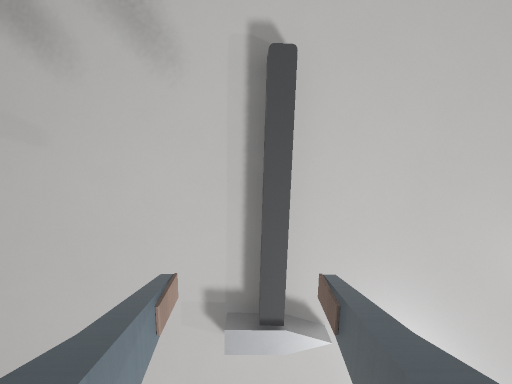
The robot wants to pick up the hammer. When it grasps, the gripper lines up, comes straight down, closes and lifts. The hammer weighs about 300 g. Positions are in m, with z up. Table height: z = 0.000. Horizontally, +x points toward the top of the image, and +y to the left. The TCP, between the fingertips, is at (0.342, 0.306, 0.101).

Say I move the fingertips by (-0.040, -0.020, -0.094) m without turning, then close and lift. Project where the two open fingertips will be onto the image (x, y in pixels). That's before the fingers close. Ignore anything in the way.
(236, 270) and (311, 270)

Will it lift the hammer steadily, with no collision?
Yes
